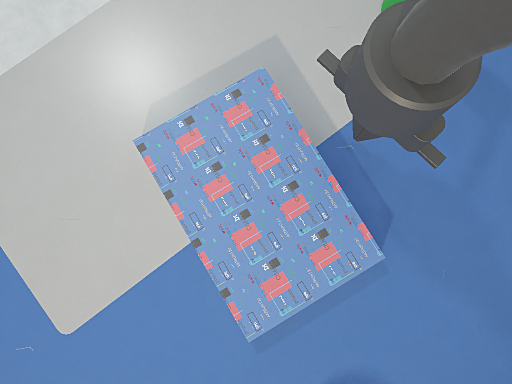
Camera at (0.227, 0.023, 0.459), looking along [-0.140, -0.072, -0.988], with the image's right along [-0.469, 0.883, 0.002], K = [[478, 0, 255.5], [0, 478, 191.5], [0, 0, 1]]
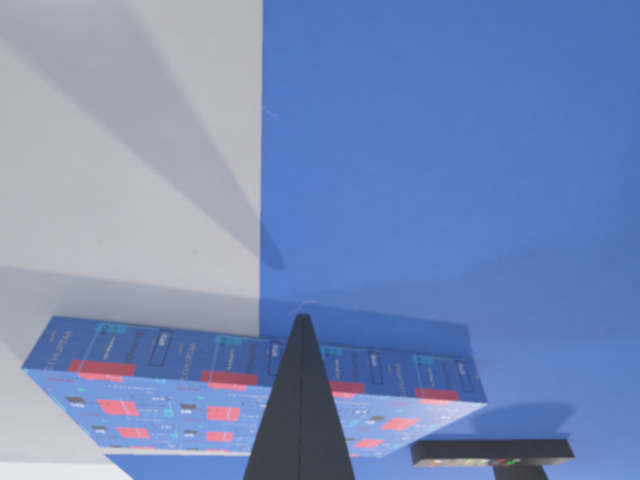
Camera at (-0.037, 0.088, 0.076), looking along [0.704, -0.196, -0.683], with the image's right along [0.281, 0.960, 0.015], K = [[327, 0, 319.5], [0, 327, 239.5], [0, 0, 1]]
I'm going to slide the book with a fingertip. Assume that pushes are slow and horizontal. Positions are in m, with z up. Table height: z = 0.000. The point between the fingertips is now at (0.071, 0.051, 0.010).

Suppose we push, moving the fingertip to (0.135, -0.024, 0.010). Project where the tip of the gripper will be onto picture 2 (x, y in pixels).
(215, 391)

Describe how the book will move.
It slides, and turns counterclockwise by about 20° (seen from above).
